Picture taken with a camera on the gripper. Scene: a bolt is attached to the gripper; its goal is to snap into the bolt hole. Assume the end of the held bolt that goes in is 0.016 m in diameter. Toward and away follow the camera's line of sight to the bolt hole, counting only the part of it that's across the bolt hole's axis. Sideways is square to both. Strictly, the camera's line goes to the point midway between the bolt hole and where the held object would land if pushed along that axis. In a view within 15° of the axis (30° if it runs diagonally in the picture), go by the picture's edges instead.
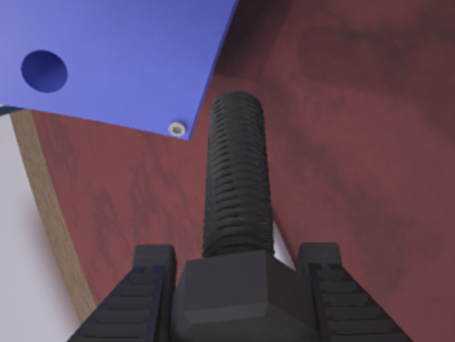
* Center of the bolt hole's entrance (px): (43, 72)
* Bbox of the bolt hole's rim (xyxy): [21, 49, 67, 93]
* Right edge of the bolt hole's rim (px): (67, 79)
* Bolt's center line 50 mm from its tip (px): (238, 243)
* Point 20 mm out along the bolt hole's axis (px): (19, 107)
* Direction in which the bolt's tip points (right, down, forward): [-0.02, -0.84, 0.54]
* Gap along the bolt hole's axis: 0.0089 m
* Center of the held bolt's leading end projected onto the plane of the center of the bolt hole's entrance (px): (237, 95)
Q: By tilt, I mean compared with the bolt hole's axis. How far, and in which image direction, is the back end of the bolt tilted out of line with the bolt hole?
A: 2° to the right
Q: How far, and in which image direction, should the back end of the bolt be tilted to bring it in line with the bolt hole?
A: 2° to the left
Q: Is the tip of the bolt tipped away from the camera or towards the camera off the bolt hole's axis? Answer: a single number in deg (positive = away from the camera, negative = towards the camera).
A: 1
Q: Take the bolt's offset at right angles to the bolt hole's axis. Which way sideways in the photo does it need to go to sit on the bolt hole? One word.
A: left
